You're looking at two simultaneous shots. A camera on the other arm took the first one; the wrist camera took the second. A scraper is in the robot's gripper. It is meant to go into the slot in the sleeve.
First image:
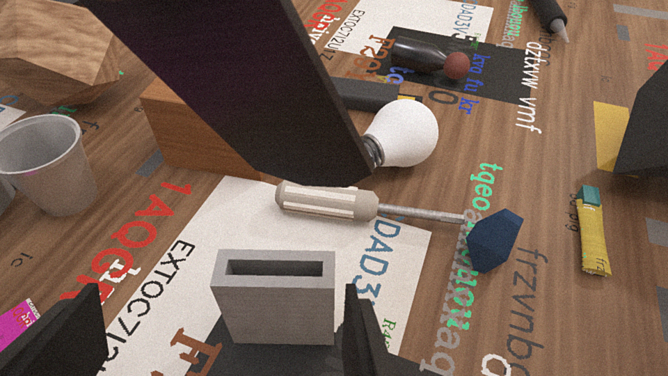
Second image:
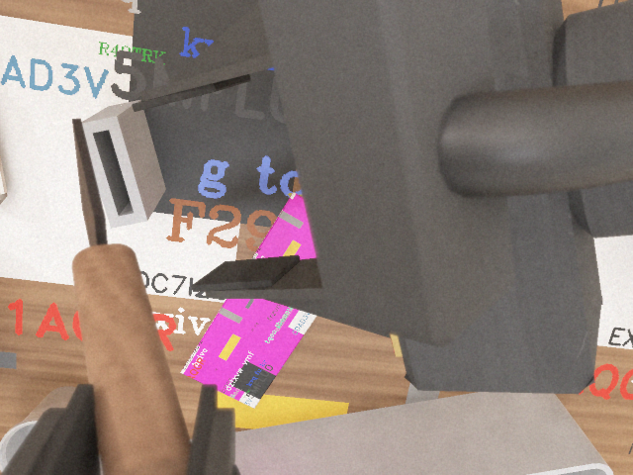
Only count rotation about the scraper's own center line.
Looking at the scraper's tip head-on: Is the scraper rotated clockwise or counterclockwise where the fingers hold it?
Counterclockwise

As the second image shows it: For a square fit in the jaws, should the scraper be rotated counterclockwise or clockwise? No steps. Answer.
Counterclockwise

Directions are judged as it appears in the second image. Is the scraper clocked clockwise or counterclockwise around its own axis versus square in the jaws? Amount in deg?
Clockwise, 2.6°
